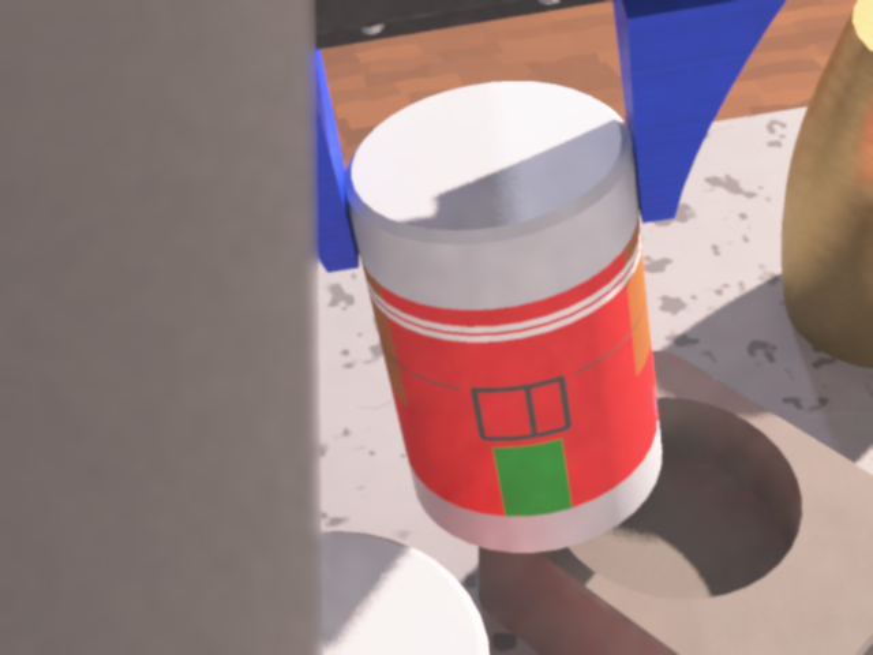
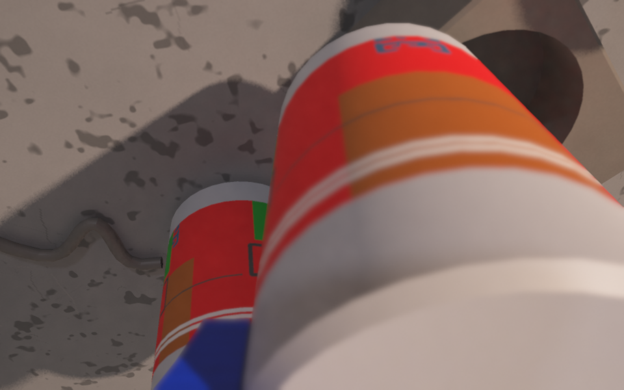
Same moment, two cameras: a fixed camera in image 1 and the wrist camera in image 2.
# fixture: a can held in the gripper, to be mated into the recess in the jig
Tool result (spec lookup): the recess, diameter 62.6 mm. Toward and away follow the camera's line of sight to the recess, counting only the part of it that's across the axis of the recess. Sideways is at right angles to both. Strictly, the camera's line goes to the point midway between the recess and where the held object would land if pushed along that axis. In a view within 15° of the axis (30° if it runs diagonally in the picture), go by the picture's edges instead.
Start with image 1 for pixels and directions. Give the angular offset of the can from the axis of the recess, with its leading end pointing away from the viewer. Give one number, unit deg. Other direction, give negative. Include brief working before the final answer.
Leading end at x=536, y=466
50 mm back along its center line: x=510, y=306
If it were straight, that would be at x=544, y=324
The difference has a component of 17.6 px away from the viewer
At about 3.2 px/mm, that's 17.6 / 3.2 = 5.5 mm
Its tail end leans asin(5.5 / 50) = 6° that way, so its leading end points toward the viewer
=> -6
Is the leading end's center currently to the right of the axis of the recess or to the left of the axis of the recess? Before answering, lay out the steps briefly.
Leading end at x=536, y=466, recess at x=673, y=492
Gap along the axis ≈ 5.8 mm
Pushed straight in, it lands at x=535, y=481
Its miss has a component of 137.8 px to the left
Scale that way ≈ 4.09 px/mm
Offset = 137.8 / 4.09 = 33.7 mm
=> Left
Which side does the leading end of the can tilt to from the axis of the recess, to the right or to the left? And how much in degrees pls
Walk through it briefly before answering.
Leading end at x=536, y=466
50 mm back along its center line: x=510, y=306
If it were straight, that would be at x=544, y=324
The difference has a component of 36.5 px to the left
At about 4.47 px/mm, that's 36.5 / 4.47 = 8.2 mm
Its tail end leans asin(8.2 / 50) = 9° that way, so its leading end points to the right
=> Right, 9°
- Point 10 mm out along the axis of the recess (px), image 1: x=677, y=467
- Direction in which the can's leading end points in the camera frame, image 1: [0.16, 0.78, 0.61]
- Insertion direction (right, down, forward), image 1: [0.02, 0.70, 0.72]
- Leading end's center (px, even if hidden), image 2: x=385, y=131
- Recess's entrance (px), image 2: x=482, y=128
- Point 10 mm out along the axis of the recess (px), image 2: x=496, y=147
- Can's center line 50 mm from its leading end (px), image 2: x=419, y=242
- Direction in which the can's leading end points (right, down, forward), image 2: [0.00, -0.55, 0.83]
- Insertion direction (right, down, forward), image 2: [-0.14, -0.66, 0.74]
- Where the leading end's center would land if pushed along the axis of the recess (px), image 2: x=380, y=120
